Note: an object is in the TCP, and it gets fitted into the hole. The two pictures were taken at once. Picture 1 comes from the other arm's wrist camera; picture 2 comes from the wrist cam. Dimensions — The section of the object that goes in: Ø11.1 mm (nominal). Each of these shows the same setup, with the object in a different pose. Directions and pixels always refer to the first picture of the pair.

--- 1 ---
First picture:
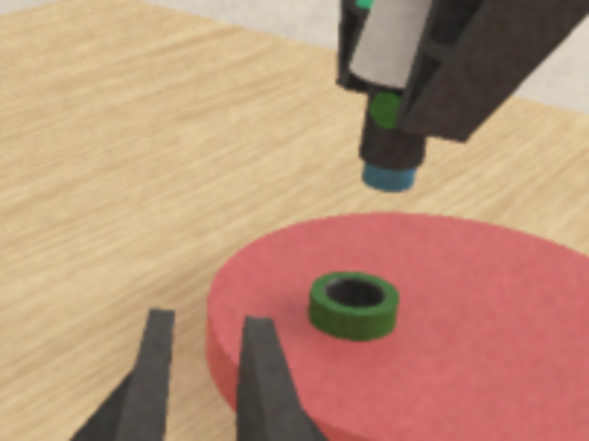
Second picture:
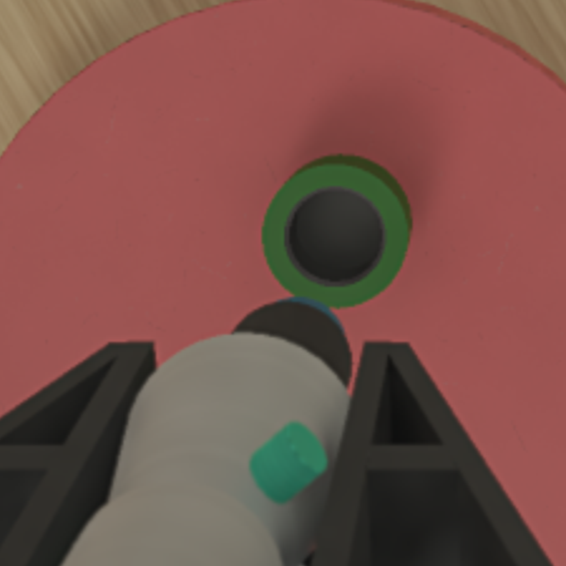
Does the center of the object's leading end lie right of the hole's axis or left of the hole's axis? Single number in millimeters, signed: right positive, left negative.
+4
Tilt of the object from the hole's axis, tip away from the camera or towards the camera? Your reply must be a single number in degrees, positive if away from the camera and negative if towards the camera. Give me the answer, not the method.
0
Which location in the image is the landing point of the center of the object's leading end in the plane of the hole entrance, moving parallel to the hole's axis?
(373, 289)

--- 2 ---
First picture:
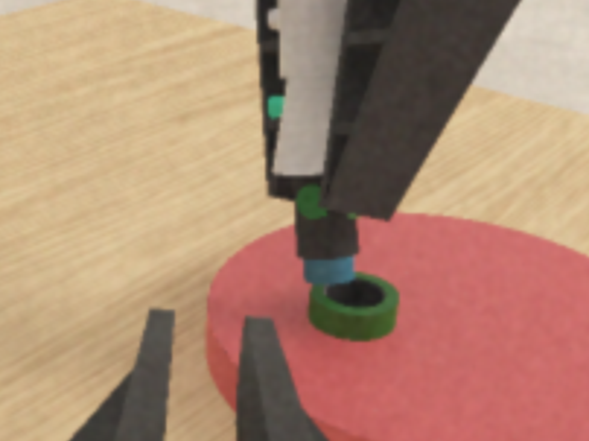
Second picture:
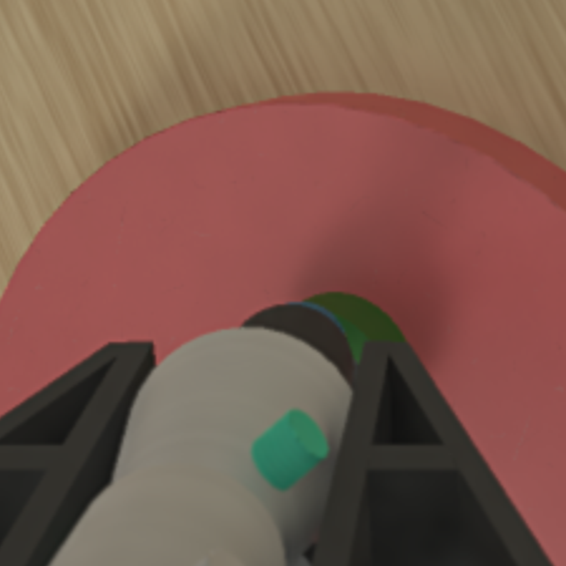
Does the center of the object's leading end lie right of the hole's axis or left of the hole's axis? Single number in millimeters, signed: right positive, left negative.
-6
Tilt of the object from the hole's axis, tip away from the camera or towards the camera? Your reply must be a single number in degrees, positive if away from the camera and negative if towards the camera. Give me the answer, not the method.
-16
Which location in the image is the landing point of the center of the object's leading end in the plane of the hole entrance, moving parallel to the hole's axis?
(327, 296)

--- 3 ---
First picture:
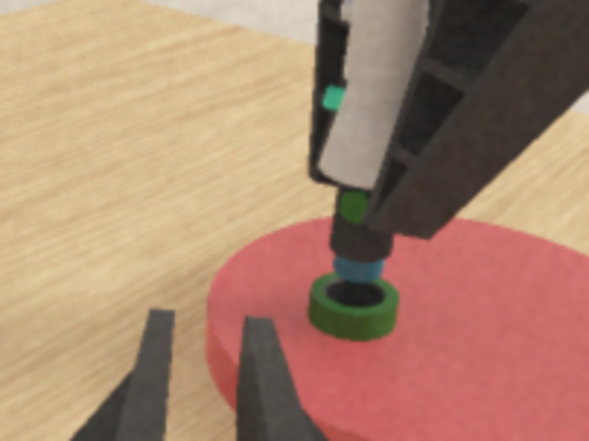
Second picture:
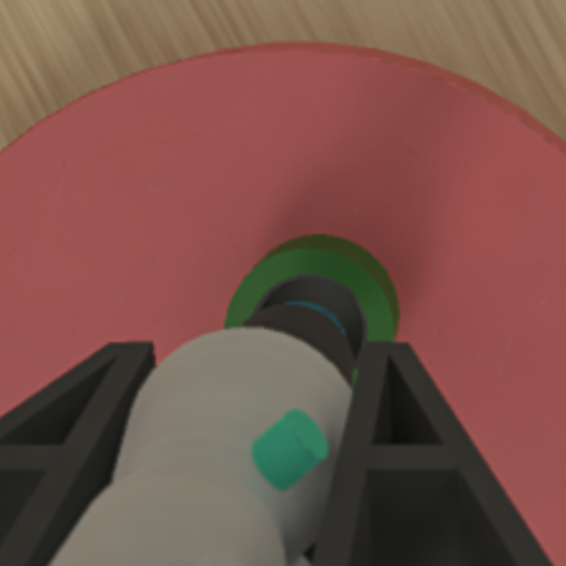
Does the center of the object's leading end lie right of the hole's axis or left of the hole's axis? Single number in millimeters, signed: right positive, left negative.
0
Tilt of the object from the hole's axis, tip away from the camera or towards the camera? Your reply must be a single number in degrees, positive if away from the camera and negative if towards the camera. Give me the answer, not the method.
0
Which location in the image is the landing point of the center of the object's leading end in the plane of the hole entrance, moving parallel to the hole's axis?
(354, 292)

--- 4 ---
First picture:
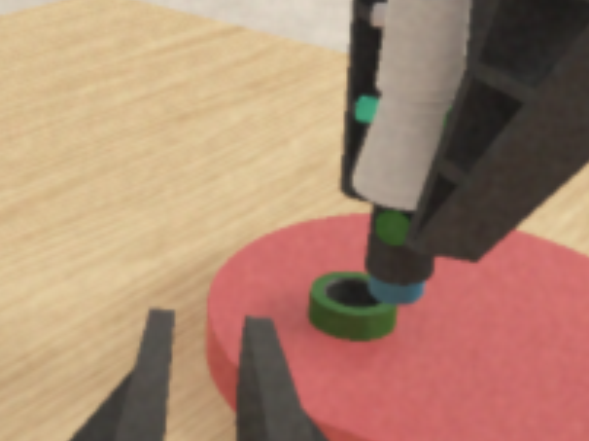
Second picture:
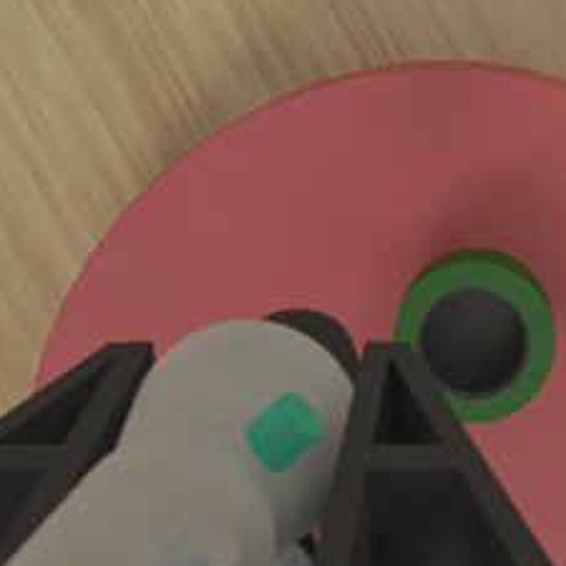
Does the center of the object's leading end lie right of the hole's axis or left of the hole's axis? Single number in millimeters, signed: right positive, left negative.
+8
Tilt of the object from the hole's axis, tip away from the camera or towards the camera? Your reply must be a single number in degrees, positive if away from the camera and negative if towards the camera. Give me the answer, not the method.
+4
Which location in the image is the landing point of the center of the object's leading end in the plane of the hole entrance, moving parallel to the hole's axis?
(389, 334)

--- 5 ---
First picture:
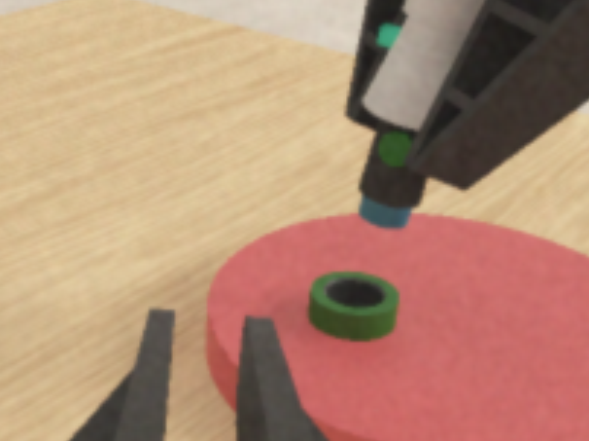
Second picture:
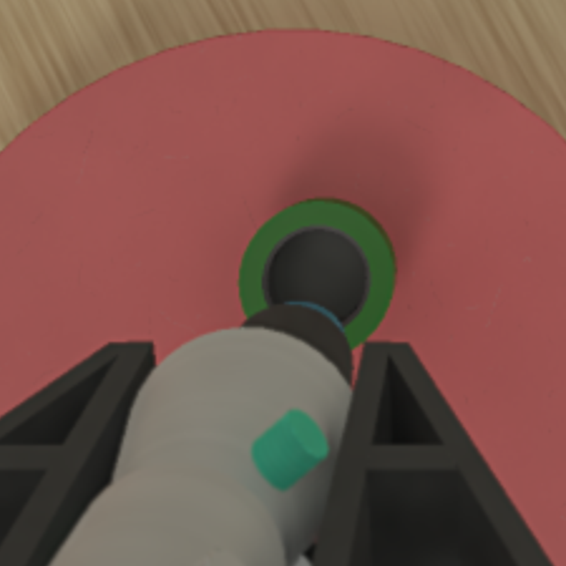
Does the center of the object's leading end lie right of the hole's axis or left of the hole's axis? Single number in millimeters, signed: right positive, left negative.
+4
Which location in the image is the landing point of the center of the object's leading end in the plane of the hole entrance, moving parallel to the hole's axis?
(373, 287)

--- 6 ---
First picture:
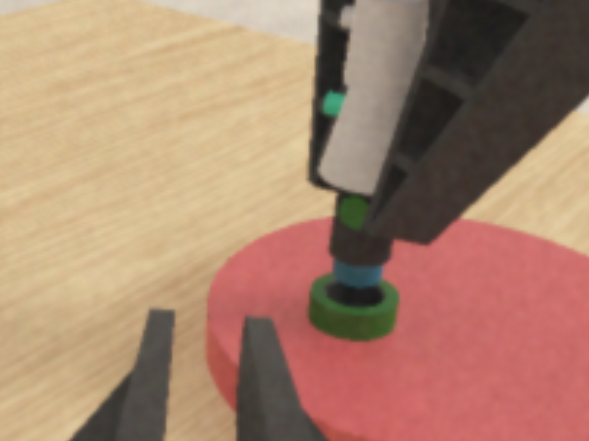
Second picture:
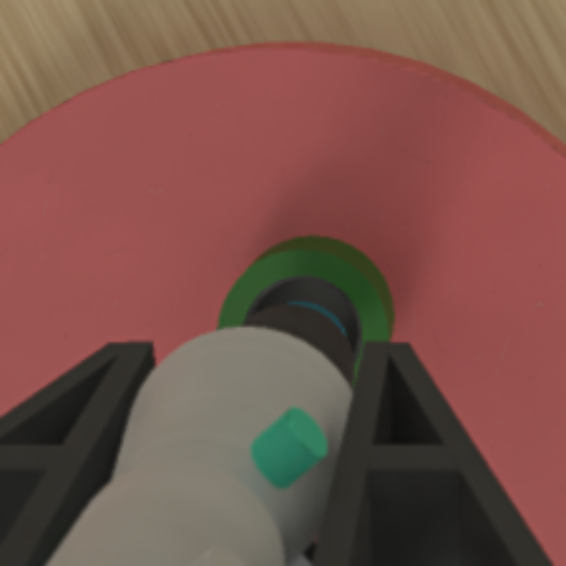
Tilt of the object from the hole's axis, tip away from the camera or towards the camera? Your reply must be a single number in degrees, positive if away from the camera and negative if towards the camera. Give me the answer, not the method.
0
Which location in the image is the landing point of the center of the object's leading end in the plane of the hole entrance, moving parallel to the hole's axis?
(354, 290)
